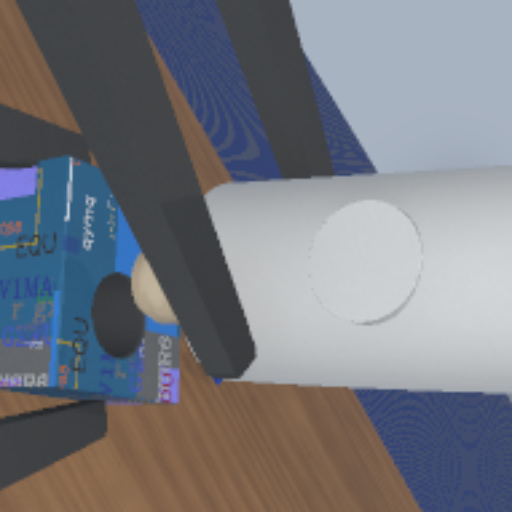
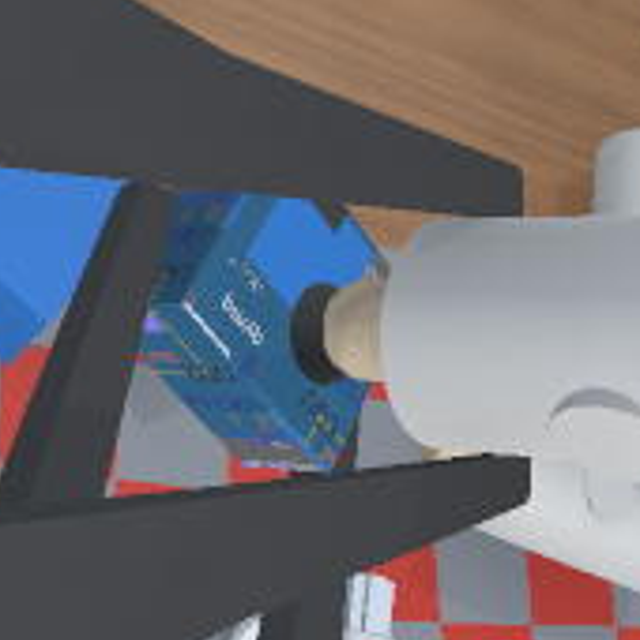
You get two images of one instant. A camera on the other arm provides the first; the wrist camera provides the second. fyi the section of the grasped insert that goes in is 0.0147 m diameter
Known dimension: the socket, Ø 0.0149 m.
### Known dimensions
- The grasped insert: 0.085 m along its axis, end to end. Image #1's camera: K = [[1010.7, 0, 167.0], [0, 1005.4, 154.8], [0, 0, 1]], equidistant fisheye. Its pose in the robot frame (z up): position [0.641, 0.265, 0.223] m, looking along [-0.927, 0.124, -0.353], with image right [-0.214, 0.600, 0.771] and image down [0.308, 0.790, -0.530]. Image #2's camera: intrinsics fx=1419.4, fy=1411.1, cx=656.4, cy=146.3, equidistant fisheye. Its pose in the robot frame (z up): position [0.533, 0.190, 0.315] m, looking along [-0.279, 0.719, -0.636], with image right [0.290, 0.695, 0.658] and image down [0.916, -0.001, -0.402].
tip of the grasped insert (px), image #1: [152, 281]
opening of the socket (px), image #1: [119, 315]
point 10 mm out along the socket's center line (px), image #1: [165, 312]
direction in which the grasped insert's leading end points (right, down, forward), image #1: [-0.81, 0.07, 0.59]
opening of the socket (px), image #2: [324, 333]
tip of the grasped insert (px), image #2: [347, 328]
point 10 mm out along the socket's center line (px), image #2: [375, 333]
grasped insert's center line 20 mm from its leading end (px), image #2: [466, 333]
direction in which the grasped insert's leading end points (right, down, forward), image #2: [-0.92, 0.03, 0.39]
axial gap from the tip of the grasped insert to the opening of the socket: 9.4 mm
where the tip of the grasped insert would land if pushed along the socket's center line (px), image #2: [298, 329]
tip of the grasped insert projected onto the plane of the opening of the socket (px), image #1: [109, 285]
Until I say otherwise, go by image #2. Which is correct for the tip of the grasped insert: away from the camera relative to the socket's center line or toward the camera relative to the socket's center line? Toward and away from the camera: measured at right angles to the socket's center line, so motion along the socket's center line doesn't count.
toward
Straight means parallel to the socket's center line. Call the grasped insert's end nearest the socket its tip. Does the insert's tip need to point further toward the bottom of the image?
Yes
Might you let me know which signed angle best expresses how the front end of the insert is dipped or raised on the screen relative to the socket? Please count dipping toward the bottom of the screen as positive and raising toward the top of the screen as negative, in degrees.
-2.9°
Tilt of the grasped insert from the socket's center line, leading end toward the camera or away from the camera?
toward
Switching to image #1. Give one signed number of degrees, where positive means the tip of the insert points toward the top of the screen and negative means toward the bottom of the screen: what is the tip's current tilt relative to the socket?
4.9
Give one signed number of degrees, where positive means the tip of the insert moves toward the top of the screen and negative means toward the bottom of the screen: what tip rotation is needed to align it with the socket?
-4.9
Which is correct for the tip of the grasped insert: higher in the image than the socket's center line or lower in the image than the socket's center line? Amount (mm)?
5.6 mm higher
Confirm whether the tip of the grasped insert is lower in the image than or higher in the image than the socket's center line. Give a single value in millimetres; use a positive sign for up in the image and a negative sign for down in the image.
5.6
